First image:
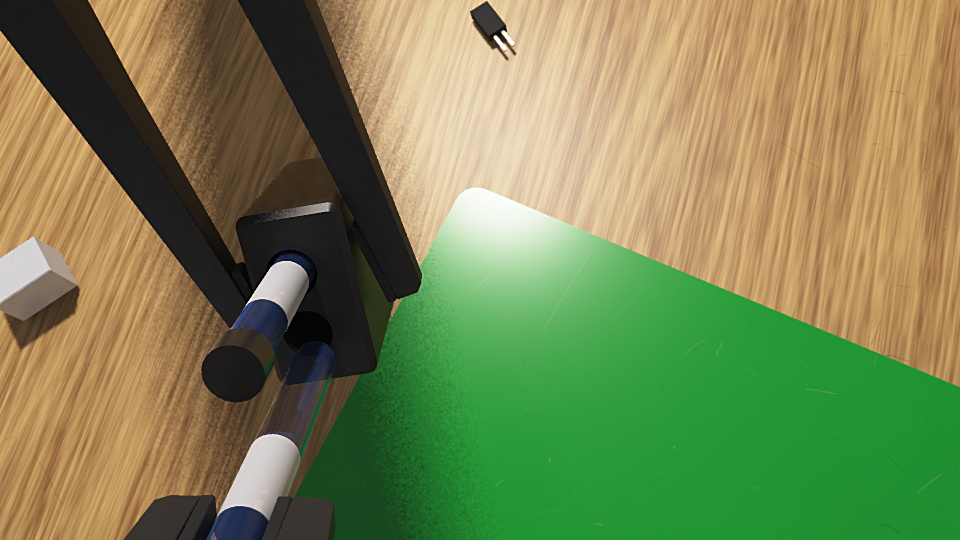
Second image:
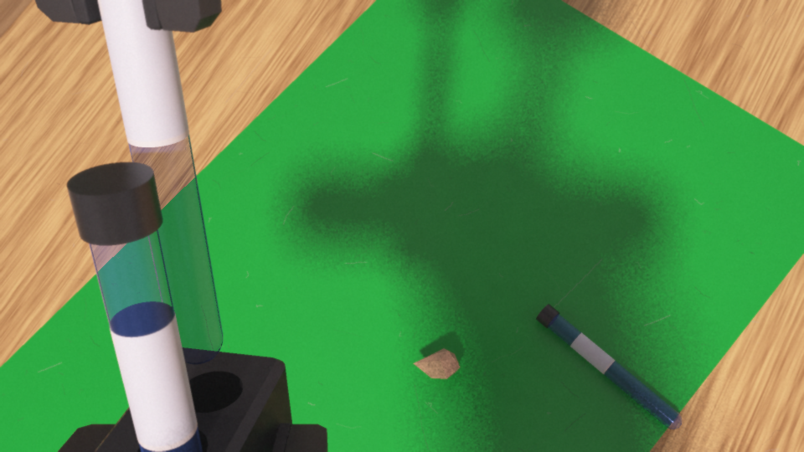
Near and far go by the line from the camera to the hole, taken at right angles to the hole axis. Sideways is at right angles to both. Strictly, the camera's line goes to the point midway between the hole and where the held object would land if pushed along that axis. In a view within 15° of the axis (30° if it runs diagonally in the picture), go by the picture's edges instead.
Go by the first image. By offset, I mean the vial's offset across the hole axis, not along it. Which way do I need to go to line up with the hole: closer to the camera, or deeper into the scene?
Closer to the camera.
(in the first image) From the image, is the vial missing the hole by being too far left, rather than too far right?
No
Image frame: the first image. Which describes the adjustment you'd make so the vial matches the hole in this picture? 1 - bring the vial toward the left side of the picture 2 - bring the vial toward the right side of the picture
1
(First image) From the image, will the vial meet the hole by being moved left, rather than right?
Yes
